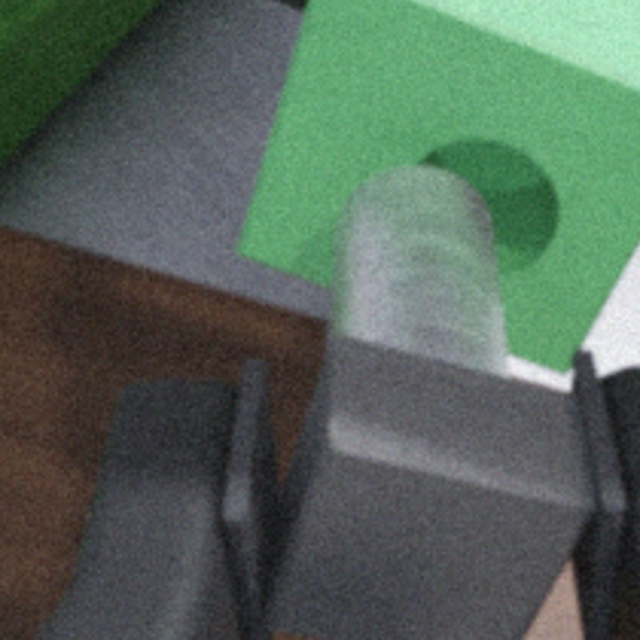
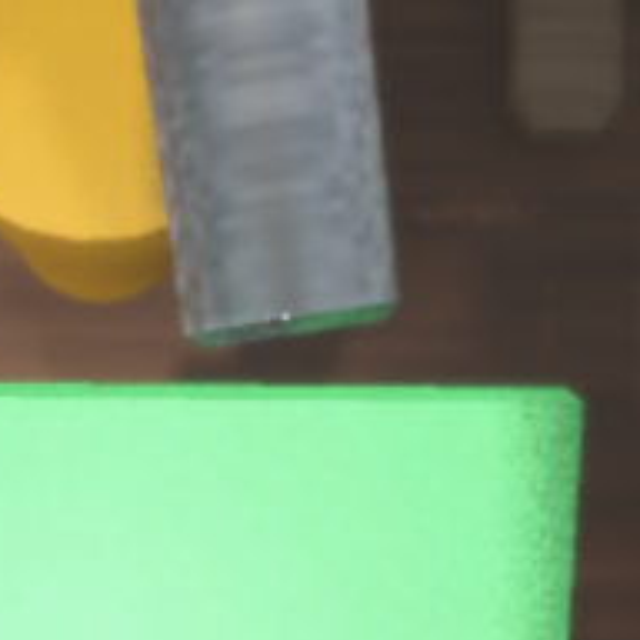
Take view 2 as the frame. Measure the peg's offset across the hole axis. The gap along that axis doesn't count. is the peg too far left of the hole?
no
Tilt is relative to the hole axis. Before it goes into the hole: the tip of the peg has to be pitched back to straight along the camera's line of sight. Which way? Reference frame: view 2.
Toward the lens
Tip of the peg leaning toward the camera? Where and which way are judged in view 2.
No
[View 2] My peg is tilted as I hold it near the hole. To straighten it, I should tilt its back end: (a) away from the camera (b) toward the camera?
a
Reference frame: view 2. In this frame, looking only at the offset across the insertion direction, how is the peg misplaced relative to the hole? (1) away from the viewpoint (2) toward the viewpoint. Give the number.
1
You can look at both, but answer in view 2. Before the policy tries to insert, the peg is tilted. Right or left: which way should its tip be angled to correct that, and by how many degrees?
Left, 9 degrees
